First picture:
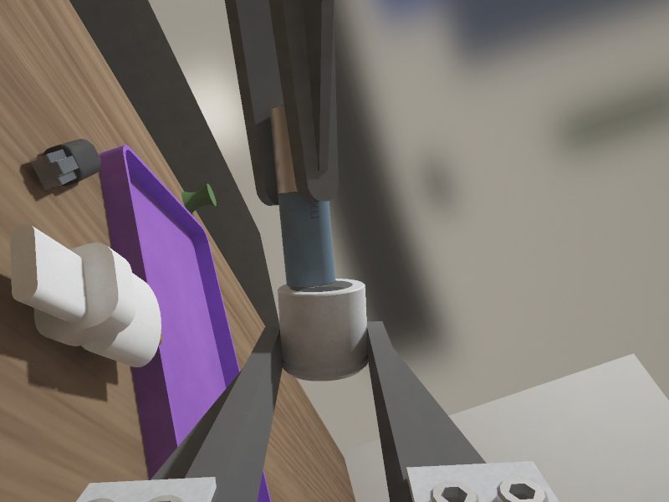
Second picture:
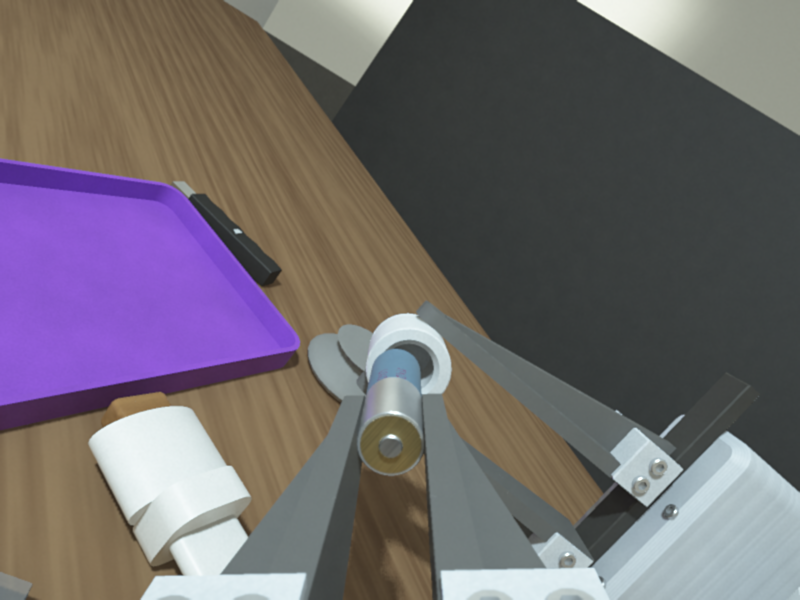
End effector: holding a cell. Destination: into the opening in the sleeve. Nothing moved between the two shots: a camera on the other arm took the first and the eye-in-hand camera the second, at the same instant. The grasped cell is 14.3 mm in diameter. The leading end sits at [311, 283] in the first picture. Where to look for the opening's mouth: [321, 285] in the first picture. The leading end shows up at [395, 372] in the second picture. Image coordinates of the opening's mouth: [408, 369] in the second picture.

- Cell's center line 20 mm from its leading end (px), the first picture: [304, 214]
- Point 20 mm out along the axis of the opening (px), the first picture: [317, 215]
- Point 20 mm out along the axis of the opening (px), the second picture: [410, 391]
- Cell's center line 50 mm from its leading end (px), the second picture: [390, 444]
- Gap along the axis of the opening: 0.4 mm
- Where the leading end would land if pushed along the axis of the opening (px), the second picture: [395, 372]
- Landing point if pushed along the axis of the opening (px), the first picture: [311, 284]

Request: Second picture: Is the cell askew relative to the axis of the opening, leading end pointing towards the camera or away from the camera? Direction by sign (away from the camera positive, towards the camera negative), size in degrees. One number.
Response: -1

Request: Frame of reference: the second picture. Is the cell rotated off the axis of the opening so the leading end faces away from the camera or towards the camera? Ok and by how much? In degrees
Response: Towards, 1 deg

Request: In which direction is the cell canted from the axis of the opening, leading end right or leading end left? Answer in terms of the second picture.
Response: Right

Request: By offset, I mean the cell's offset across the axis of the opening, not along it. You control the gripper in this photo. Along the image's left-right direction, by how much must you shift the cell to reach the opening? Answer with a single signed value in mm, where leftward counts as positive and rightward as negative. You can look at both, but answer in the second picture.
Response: -3.8 mm

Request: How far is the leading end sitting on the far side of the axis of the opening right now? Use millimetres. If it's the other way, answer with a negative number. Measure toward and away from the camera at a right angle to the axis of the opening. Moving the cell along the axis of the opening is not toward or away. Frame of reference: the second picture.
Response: 0.4

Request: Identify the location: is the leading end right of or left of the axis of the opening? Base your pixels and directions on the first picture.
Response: Left

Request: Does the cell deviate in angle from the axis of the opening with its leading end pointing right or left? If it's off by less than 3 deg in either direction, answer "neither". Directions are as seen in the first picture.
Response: neither

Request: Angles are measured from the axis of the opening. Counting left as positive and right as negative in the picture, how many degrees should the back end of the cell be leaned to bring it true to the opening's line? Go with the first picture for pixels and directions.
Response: -2°
